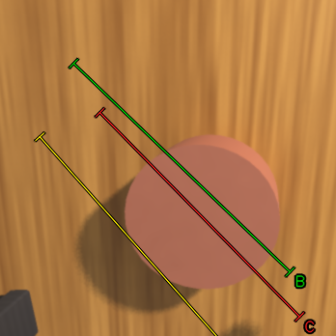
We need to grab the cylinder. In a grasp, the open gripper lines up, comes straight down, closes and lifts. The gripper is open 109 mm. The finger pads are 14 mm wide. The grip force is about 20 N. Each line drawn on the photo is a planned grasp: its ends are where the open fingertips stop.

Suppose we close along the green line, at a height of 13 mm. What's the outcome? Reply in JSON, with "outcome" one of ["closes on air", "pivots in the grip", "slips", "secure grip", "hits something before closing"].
{"outcome": "secure grip"}
